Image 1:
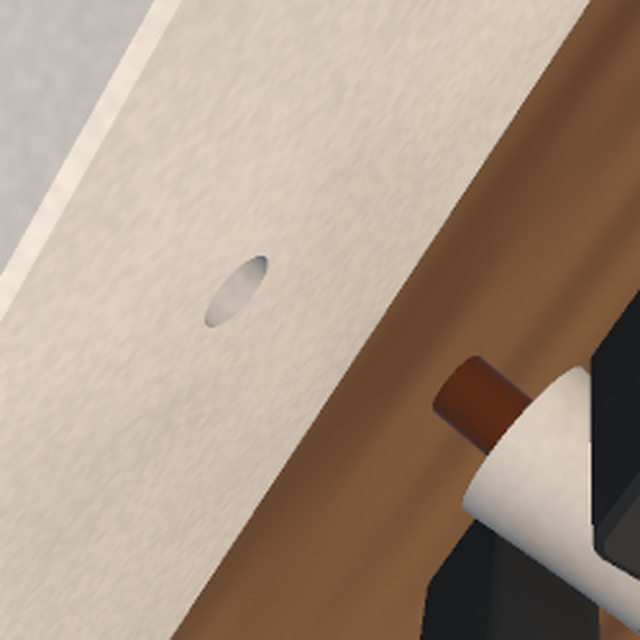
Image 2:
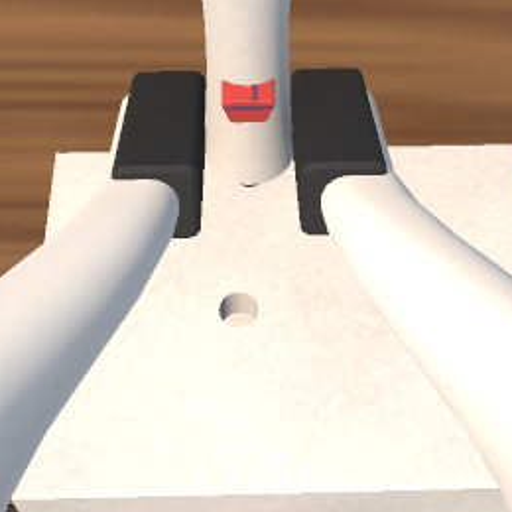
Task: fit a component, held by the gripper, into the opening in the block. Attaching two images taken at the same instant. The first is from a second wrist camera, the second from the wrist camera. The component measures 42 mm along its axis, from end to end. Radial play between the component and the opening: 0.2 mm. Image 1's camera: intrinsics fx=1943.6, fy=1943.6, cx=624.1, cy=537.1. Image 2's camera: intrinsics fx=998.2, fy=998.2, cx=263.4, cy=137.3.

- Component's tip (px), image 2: (249, 173)
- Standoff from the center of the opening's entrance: 8 mm
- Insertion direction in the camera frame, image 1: [-0.76, -0.64, 0.11]
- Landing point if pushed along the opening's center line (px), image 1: (340, 286)
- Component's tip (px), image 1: (454, 382)
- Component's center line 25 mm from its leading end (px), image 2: (246, 17)
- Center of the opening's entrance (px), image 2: (238, 309)
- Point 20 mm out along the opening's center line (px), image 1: (547, 552)
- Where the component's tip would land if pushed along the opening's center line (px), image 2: (250, 214)
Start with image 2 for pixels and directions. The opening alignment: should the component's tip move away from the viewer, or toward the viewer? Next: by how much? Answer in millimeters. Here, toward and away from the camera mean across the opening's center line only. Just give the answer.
Toward, 13 mm
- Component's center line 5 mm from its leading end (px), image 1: (524, 440)
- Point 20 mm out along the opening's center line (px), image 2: (234, 211)
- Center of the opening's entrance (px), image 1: (236, 291)
